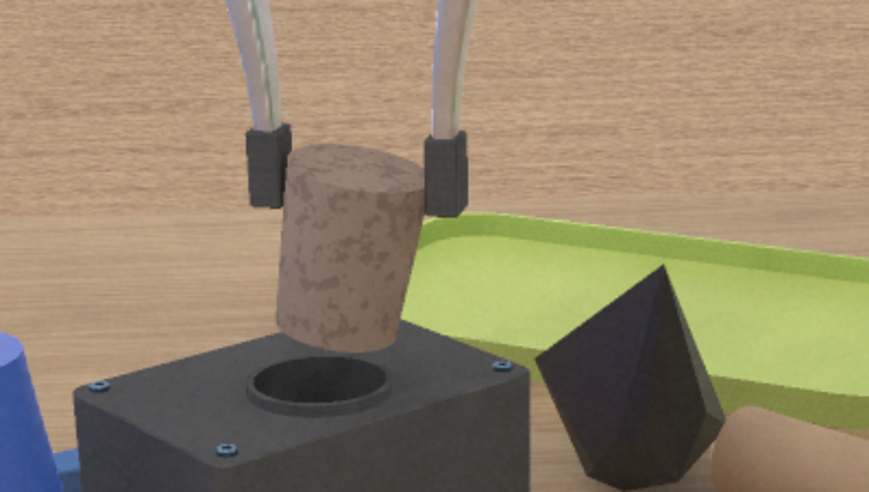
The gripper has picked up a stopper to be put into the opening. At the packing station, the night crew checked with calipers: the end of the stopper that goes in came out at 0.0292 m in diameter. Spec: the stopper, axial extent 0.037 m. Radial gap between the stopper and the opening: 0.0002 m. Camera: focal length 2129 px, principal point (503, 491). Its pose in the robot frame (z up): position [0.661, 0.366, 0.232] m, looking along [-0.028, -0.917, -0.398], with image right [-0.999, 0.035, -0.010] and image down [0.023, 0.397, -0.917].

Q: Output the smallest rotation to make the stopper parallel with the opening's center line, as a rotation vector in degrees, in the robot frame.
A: [2, 10, 0]

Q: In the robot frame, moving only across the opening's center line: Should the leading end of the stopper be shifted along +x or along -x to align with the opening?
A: +x

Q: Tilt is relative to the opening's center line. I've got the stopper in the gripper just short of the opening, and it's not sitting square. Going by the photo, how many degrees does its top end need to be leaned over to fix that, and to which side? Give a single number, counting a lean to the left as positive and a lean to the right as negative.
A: 10°

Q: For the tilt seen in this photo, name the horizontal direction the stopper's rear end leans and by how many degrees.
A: Right, 10°

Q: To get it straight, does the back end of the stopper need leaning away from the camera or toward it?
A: Away from the camera

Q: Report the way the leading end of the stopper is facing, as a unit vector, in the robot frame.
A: [0.18, -0.04, -0.98]

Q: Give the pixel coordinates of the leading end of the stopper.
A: (336, 327)

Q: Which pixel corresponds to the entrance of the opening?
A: (320, 379)

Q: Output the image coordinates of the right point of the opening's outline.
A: (386, 376)

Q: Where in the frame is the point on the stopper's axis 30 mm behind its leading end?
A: (355, 198)

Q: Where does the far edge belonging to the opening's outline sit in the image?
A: (319, 356)

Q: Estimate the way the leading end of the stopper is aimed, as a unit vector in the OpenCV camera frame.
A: [-0.17, 0.89, 0.43]

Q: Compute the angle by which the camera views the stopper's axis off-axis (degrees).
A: 68°

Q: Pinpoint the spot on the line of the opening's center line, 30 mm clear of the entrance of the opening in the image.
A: (314, 249)

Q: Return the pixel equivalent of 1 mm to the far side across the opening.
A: 1.6

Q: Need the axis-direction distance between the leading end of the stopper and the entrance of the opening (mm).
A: 11.8 mm

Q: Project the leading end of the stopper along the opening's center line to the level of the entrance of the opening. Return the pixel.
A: (338, 378)

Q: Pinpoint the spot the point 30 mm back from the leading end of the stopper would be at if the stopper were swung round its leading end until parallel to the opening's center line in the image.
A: (330, 195)
